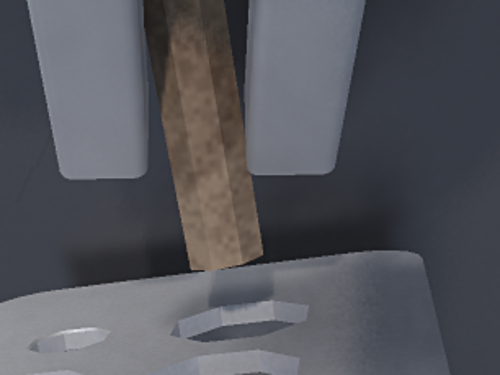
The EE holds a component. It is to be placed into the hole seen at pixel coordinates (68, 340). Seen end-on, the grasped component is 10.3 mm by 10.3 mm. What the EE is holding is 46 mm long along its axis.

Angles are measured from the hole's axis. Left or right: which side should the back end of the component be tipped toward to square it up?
Right
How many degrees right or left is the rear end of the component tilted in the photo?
3.5° left.
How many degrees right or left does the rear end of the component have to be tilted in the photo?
3.5° right.
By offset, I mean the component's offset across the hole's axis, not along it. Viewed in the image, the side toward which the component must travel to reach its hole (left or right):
Left
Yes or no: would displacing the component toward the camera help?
No
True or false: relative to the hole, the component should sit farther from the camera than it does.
True
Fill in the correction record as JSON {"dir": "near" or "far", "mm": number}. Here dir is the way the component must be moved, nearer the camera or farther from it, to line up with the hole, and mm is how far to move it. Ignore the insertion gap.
{"dir": "far", "mm": 9}
